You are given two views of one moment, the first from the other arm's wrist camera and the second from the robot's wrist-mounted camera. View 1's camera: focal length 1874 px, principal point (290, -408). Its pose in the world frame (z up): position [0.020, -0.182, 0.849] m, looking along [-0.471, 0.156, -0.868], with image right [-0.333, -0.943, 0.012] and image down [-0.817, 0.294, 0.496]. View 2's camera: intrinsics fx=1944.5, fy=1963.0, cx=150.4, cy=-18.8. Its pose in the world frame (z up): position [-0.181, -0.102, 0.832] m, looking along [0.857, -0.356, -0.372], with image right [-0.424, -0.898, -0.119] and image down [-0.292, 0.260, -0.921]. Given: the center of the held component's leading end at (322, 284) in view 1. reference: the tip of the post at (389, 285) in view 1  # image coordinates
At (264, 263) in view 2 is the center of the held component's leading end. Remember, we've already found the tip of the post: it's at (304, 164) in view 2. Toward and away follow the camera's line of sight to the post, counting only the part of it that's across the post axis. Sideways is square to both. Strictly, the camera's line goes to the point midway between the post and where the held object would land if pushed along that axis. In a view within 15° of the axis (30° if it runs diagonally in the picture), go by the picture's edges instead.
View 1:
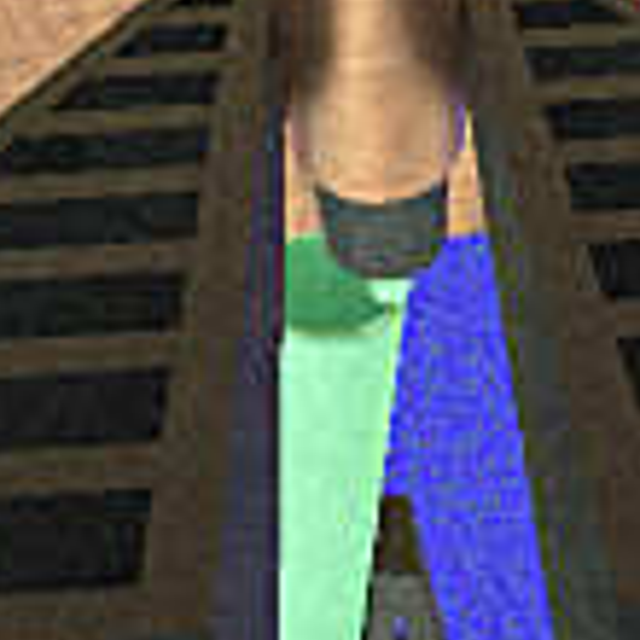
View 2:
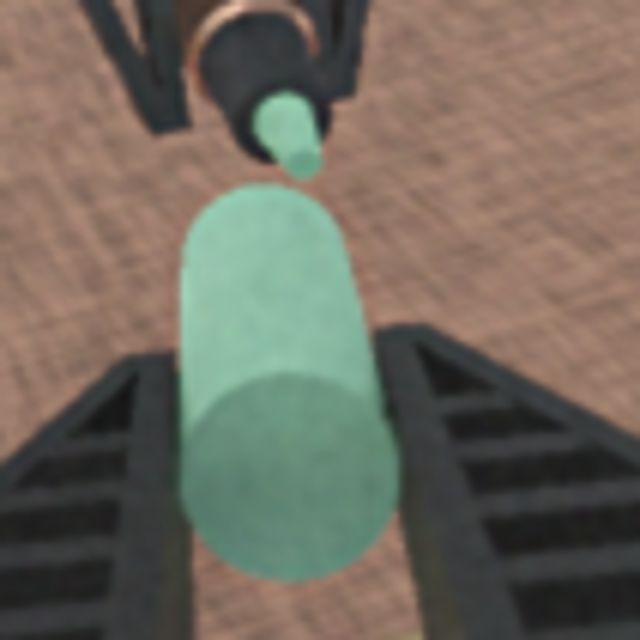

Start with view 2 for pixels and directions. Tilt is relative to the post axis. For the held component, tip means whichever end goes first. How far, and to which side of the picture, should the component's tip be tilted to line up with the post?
4° to the left
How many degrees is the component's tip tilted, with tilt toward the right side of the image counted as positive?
4°
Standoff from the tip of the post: 5.1 mm
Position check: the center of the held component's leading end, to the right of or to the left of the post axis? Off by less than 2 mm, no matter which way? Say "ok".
Left
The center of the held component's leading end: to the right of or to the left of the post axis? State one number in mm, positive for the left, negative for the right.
5.3
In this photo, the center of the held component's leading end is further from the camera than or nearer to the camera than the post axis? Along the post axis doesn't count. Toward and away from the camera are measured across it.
Further
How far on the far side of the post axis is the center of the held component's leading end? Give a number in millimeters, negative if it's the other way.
2.4
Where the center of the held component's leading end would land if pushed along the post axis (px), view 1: (317, 237)
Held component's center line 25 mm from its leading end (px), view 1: (287, 583)
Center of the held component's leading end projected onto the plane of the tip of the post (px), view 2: (247, 221)
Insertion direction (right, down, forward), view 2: [-0.19, -0.45, 0.87]
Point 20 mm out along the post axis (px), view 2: (389, 340)
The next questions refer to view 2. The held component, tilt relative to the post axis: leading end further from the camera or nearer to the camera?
Further
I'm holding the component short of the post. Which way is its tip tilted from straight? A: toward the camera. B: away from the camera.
B
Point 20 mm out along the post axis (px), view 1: (401, 455)
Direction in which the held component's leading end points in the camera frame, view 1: [0.09, -0.95, -0.30]
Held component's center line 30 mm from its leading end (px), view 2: (285, 441)
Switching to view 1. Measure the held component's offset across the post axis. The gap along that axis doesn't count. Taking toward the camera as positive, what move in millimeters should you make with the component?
3.9 mm
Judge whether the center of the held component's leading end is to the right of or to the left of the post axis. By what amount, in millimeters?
Left, 4.3 mm
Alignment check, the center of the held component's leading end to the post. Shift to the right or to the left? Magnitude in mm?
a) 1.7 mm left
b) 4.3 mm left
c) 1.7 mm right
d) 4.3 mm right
d
